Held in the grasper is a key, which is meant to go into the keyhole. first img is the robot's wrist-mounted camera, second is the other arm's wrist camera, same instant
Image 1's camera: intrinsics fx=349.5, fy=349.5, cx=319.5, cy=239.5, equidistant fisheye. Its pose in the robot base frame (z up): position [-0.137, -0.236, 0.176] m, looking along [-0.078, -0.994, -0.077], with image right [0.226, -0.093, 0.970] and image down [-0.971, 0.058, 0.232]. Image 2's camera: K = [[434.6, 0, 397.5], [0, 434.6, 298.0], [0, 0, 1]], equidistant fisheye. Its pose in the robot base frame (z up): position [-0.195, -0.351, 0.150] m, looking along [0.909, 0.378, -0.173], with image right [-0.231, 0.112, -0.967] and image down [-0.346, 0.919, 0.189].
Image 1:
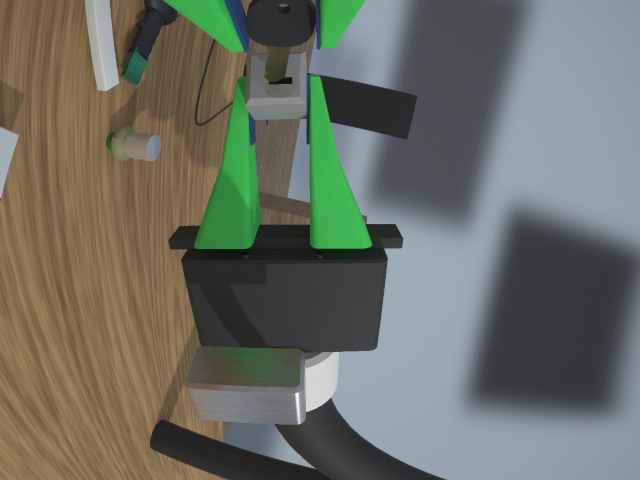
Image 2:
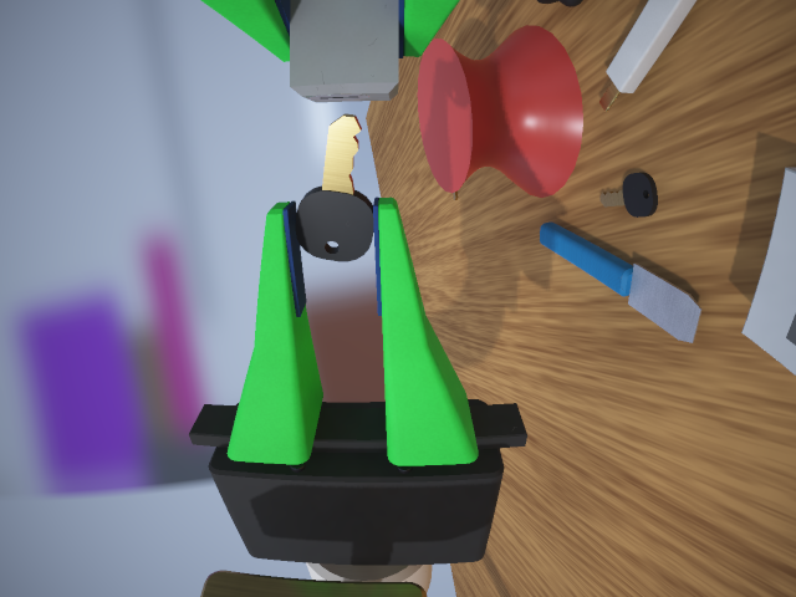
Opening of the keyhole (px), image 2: [339, 97]
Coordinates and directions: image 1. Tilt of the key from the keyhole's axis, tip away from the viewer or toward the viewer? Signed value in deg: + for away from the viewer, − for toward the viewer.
-15
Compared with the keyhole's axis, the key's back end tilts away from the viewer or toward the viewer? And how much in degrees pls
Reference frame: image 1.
Away, 15 deg
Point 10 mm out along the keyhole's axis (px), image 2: [339, 138]
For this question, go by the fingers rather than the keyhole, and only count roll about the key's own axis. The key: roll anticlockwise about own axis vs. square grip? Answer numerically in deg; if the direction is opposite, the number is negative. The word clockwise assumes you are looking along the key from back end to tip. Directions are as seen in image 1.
+2
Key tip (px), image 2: [349, 115]
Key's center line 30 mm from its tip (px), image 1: [281, 20]
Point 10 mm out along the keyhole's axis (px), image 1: [278, 70]
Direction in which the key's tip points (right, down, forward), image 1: [-0.19, 0.22, 0.95]
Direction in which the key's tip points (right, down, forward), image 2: [0.18, -0.77, -0.62]
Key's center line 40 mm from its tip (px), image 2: [331, 256]
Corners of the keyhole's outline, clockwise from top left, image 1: [268, 77], [292, 76], [292, 83], [268, 84]
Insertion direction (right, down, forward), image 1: [-0.02, -0.08, 1.00]
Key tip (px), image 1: [272, 79]
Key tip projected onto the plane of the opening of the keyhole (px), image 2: [349, 96]
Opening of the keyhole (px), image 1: [280, 80]
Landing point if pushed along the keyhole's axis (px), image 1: [273, 83]
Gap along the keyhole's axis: 4.6 mm
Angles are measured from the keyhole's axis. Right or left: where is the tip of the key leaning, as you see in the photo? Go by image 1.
left
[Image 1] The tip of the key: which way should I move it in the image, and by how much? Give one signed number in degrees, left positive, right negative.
-15°
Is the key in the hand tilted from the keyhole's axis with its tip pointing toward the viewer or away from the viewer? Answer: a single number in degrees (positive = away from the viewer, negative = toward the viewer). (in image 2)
-19
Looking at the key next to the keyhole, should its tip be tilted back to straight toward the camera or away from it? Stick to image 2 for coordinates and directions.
Its tip should be tilted back away from the camera.
